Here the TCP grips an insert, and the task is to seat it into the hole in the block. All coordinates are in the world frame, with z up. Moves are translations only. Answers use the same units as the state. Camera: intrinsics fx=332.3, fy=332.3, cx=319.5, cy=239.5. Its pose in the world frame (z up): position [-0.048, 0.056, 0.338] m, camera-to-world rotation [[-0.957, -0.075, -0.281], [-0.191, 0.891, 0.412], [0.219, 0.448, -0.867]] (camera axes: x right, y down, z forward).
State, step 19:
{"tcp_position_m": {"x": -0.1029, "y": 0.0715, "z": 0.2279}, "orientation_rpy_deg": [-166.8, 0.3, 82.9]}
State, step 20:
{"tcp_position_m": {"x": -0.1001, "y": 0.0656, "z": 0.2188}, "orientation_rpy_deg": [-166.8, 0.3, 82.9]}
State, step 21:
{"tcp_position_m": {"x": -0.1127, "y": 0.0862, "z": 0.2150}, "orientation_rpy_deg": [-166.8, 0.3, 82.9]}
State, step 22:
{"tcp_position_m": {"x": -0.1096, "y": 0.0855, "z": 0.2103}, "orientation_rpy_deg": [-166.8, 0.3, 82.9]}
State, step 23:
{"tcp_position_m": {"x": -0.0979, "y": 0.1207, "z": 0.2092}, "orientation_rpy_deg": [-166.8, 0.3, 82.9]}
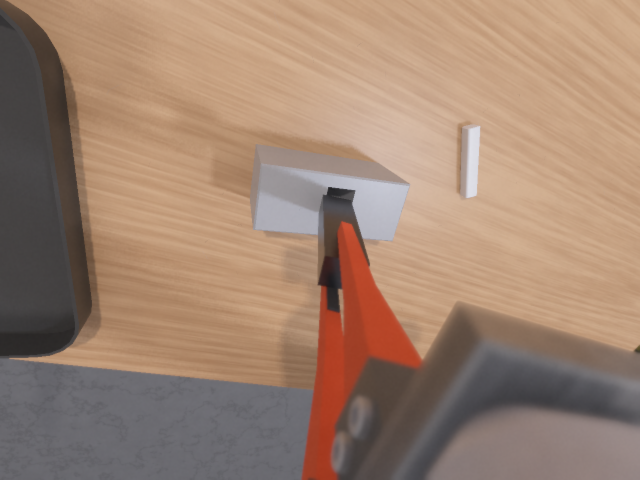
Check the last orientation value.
[-166.8, 0.3, 82.9]
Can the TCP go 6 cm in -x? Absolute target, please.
{"x": -0.1579, "y": 0.1207, "z": 0.2092}
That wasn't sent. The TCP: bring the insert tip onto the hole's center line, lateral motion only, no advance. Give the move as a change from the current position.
{"x": -0.0038, "y": -0.0045, "z": 0.0000}
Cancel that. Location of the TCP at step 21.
{"x": -0.1127, "y": 0.0862, "z": 0.2150}
